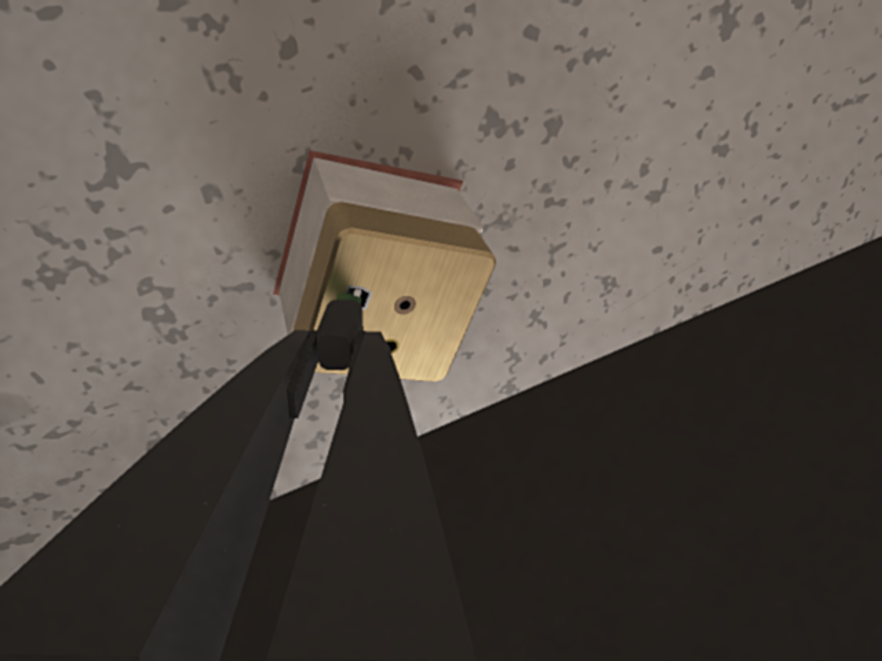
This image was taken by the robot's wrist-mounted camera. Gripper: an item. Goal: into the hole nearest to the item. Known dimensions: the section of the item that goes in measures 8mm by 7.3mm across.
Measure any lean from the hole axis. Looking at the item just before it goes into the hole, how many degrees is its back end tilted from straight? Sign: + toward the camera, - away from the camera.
+16°
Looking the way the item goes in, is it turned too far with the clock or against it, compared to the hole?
Against it
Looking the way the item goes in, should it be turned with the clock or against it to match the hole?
With it
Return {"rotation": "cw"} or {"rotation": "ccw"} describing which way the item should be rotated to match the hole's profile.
{"rotation": "cw"}
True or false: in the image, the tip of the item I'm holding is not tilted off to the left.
True
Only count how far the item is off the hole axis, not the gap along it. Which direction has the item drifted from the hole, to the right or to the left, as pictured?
It has drifted to the left.
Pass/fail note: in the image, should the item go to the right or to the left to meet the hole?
To the right
